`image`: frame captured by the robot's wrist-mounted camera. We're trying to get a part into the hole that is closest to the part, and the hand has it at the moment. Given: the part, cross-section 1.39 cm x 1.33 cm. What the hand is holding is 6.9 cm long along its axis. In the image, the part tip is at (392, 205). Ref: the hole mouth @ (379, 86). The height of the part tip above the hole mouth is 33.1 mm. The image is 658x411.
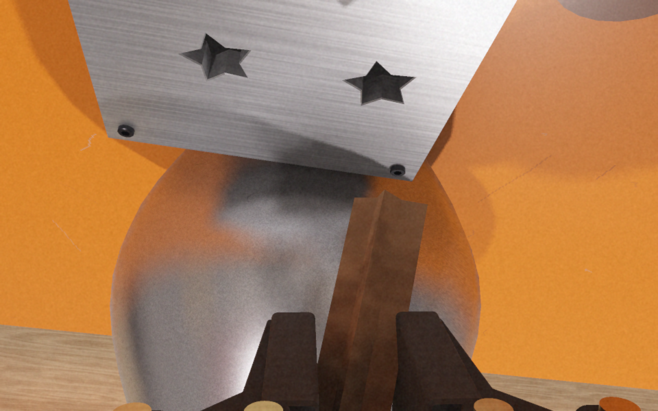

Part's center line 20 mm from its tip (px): (372, 309)
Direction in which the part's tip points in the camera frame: [0.22, -0.92, 0.34]
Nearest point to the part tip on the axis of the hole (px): (373, 220)
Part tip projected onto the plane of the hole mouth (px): (397, 66)
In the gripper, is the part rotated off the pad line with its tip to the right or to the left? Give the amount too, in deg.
13° right
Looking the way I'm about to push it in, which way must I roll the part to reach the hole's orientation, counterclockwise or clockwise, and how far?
Clockwise, 7°.
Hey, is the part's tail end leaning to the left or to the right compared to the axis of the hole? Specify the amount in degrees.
9° left
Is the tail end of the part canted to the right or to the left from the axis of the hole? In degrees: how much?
9° left
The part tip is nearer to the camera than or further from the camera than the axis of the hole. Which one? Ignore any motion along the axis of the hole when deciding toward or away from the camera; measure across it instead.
Nearer
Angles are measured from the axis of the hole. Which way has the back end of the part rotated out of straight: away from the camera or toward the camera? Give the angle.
Away from the camera, 6°
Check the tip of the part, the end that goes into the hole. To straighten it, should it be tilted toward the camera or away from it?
Away from it
